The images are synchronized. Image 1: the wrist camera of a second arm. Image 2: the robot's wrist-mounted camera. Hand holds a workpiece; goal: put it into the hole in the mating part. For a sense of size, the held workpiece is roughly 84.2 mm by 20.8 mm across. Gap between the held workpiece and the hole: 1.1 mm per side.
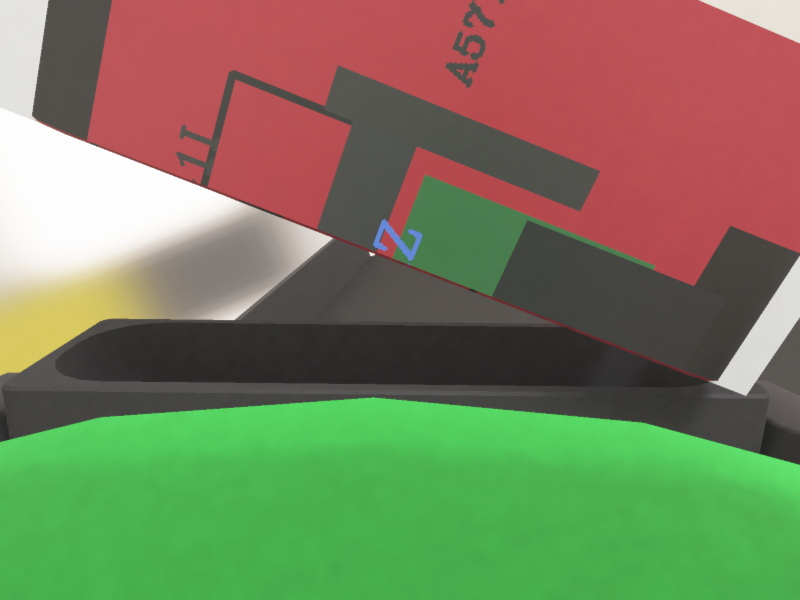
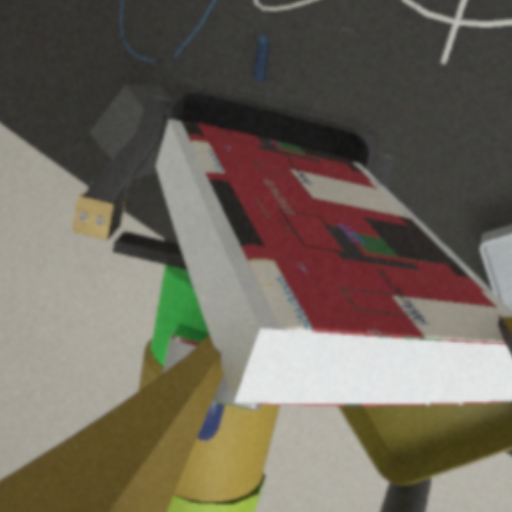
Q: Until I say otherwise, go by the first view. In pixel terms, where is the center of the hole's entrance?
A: [389, 350]

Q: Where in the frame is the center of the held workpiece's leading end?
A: [393, 233]

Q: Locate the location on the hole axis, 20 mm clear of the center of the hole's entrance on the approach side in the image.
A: [391, 203]

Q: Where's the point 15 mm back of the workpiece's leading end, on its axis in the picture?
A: [442, 108]

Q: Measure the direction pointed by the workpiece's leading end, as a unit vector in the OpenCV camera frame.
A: [-0.35, 0.87, 0.35]

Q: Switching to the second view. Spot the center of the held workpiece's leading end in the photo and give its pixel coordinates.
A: [264, 164]

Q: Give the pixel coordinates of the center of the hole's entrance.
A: [269, 138]

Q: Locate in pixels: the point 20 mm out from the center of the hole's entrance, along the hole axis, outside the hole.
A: [268, 146]

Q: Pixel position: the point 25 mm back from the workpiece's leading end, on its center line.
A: [283, 190]

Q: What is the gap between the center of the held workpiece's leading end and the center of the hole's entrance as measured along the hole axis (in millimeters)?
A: 17.4 mm

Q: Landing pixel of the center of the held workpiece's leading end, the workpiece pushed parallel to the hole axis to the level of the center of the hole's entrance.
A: [265, 156]

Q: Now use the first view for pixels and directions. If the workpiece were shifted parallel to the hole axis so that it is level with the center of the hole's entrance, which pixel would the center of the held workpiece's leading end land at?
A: [391, 372]

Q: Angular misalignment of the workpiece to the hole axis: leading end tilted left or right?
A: left

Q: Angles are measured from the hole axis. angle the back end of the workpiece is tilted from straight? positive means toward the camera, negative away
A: +7°

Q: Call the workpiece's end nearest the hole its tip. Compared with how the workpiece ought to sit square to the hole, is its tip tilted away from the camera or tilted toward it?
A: Away from the camera

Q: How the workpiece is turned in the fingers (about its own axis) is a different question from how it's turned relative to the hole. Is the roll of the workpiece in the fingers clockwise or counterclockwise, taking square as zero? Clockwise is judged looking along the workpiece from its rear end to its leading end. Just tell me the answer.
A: clockwise

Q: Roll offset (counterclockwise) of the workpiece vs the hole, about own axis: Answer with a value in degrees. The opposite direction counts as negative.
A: -4

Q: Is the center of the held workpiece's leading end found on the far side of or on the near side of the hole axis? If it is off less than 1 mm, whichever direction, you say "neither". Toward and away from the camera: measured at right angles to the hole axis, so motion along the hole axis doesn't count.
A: near side

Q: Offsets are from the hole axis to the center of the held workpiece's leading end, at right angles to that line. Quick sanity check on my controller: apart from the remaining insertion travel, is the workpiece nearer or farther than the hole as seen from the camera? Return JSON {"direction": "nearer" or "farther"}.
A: {"direction": "nearer"}

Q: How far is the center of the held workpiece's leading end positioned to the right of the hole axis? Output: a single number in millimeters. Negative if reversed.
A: 0.3

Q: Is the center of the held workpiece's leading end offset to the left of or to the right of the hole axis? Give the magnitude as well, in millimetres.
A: right, 0.3 mm
